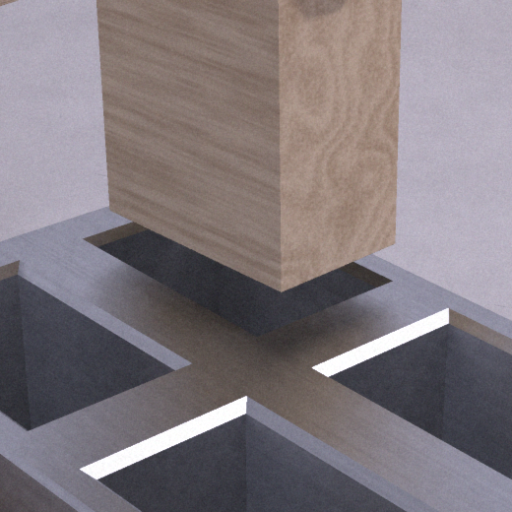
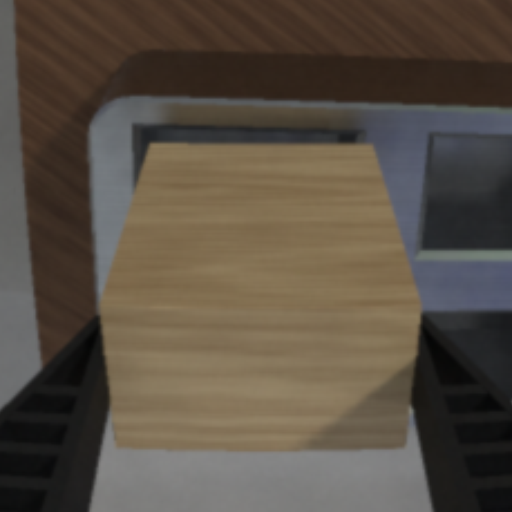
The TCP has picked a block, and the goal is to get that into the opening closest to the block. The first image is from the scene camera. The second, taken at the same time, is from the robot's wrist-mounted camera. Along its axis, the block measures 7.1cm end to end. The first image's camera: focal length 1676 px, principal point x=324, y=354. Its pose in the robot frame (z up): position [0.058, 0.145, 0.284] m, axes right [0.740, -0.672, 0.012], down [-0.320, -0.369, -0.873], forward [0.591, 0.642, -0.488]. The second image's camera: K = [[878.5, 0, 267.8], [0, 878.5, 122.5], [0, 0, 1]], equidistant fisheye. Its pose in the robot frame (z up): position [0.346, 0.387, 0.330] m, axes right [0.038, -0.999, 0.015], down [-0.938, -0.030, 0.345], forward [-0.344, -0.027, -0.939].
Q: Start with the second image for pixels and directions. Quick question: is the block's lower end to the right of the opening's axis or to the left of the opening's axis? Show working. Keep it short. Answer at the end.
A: Leading end at x=261, y=203, opening at x=247, y=194
Gap along the axis ≈ 8.0 mm
Pushed straight in, it lands at x=261, y=189
Its miss has a component of 13.8 px to the right
Scale that way ≈ 4.03 px/mm
Offset = 13.8 / 4.03 = 3.4 mm
Answer: Right
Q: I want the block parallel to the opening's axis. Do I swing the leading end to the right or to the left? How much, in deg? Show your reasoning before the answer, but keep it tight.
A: Leading end at x=261, y=203
50 mm back along its center line: x=260, y=317
If it were straight, that would be at x=263, y=316
The difference has a component of 2.7 px to the left
At about 5.31 px/mm, that's 2.7 / 5.31 = 0.5 mm
Its tail end leans asin(0.5 / 50) = 1° that way, so its leading end points to the right
Answer: Left, 1 degree
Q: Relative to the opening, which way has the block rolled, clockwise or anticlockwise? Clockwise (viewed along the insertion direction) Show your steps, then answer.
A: Across its leading end, its midline runs from x=153, y=202 to x=369, y=203
Matched to the opening, that would run from x=153, y=199 to x=369, y=206
So it's rolled about 2° anticlockwise
Answer: Anticlockwise
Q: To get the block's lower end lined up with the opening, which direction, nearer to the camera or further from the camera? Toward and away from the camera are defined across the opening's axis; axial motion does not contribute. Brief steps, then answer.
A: The second image: leading end at x=261, y=203, opening at x=247, y=194
The first image: leading end at x=249, y=227, opening at x=234, y=259
Let g be the gap along the axis, d the offset away from the second image's camera, and s the offset to the right in the second image
s ≈ 3.4 mm
In the second image it looks 2.1 mm out along the axis: 0.42 g + 0.91 d - 0.02 s = 2.1
In the first image it looks 6.4 mm out along the axis: 0.9 g - 0.29 d - 0.33 s = 6.4
Solving: g = 7.9 mm, d = -1.3 mm
Answer: Further
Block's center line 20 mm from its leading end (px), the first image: x=247, y=134
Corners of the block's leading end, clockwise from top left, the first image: x=109, y=211, x=222, y=171, x=395, y=244, x=281, y=293
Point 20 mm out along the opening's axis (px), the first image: x=232, y=169
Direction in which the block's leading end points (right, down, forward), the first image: [0.00, 0.88, 0.48]
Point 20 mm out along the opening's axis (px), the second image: x=246, y=231
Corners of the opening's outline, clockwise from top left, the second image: x=139, y=130, x=358, y=137, x=348, y=253, x=142, y=247
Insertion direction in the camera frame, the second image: [-0.02, -0.34, 0.94]
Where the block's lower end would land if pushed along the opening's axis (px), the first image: x=250, y=263
